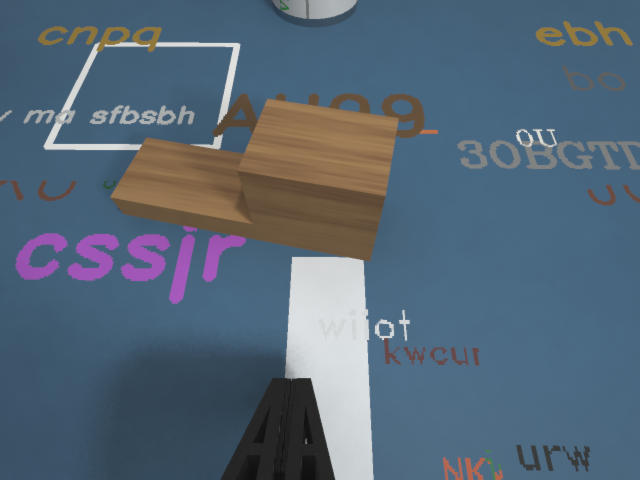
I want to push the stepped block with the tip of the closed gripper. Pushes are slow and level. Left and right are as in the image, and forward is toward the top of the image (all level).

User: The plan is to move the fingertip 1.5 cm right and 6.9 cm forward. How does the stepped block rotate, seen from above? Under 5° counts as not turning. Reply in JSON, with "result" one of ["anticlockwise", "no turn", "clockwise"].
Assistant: {"result": "anticlockwise"}

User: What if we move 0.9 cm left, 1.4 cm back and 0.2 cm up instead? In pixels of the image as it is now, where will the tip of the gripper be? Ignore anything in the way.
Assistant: (257, 442)

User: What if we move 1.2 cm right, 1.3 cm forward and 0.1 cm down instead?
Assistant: (330, 351)

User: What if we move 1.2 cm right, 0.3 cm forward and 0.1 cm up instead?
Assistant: (329, 381)
